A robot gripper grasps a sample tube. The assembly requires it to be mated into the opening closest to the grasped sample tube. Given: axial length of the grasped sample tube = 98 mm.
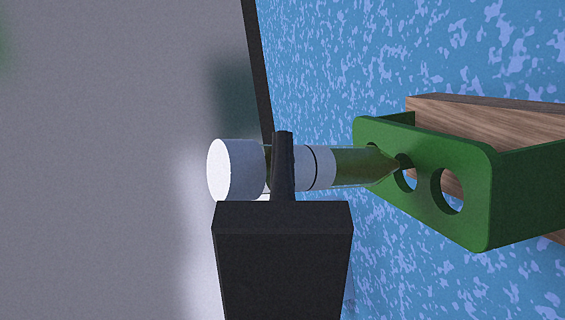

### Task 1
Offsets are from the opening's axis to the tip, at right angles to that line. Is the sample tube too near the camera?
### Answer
No

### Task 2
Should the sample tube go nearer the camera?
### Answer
Yes

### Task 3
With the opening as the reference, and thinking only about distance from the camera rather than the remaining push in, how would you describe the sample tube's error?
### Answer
Further from the camera than the target

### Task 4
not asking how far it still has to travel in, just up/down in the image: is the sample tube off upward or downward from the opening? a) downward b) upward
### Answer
b

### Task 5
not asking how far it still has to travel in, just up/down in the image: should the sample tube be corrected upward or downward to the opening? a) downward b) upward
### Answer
a

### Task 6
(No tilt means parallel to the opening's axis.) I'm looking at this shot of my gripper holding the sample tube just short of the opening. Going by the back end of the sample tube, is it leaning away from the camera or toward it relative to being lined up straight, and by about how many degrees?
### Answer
Toward the camera, 18°

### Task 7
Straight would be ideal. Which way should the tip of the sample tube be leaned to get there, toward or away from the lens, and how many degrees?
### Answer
Toward the lens, 18°

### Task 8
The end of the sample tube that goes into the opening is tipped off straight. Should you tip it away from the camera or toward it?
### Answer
toward

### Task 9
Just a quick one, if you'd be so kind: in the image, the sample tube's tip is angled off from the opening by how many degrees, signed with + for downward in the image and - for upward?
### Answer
+6°
